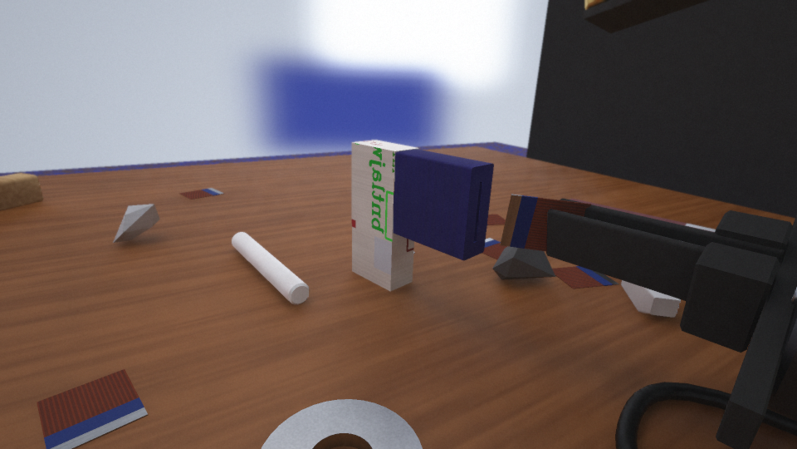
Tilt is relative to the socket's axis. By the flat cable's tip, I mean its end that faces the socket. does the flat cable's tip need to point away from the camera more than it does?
yes

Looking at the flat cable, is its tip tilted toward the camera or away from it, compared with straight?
toward

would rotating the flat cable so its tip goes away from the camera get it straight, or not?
yes

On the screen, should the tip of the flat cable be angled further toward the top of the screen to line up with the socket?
Yes
